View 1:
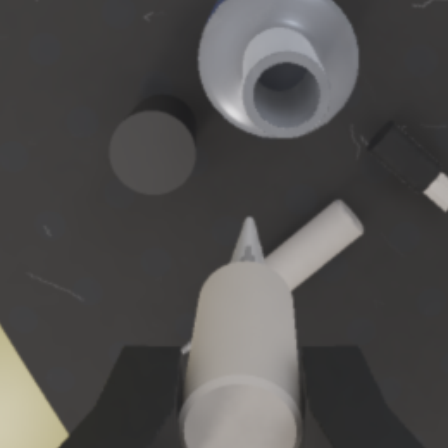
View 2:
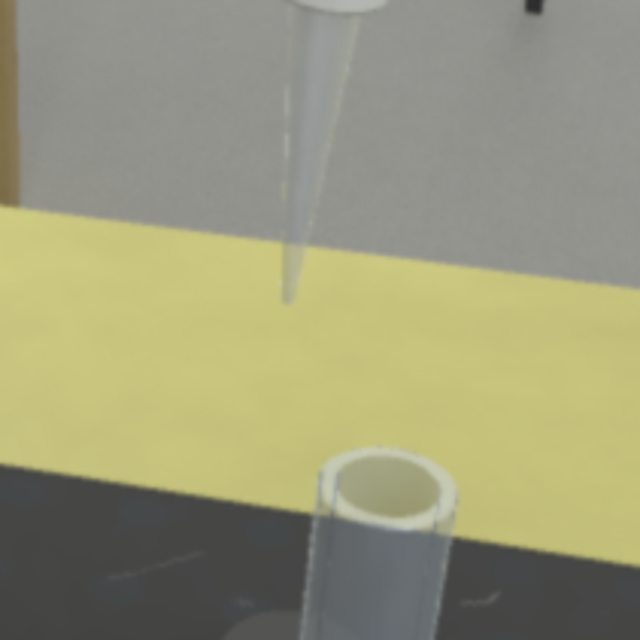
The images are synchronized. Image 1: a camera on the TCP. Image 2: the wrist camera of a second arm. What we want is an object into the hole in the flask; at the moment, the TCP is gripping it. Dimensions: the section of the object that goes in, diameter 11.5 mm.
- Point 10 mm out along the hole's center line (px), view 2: (395, 437)
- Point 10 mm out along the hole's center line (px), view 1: (288, 102)
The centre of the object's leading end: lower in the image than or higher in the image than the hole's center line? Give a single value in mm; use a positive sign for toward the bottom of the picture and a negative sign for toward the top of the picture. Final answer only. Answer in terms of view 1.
29.6
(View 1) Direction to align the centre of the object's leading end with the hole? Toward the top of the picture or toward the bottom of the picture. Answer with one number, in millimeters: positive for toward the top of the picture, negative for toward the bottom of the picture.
29.6
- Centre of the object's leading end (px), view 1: (249, 221)
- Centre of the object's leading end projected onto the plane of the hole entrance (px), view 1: (249, 197)
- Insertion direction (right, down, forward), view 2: [-0.14, 0.76, 0.64]
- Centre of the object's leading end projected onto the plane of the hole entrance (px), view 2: (278, 399)
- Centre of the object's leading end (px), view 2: (287, 300)
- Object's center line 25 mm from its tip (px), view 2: (304, 168)
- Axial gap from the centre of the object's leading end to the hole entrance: 20.4 mm
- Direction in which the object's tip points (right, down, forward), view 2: [-0.17, 0.75, 0.64]
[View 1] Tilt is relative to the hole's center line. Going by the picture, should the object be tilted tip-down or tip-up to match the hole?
tip-up
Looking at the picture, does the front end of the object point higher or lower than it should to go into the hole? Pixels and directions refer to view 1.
lower
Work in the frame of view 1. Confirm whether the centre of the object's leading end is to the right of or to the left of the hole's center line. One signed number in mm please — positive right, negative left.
-10.1
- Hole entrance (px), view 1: (286, 95)
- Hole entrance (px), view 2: (388, 485)
